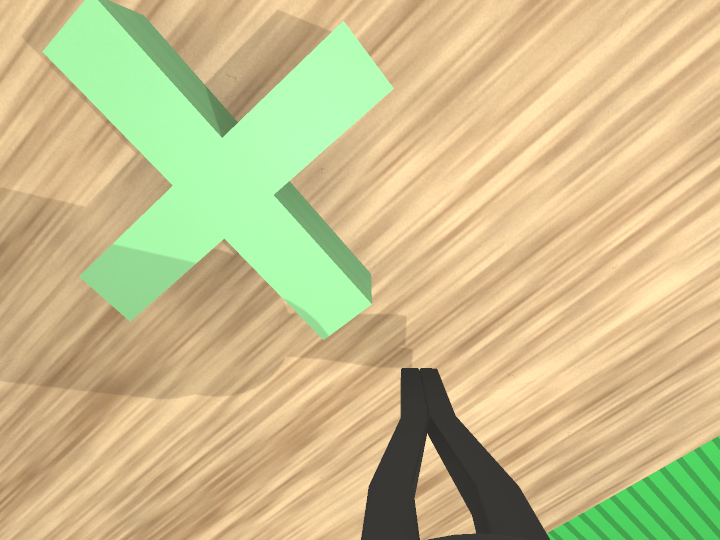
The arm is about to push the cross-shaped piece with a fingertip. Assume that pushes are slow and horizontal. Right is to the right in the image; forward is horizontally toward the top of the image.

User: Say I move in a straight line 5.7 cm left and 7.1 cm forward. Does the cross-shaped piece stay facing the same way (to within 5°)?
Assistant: Yes.
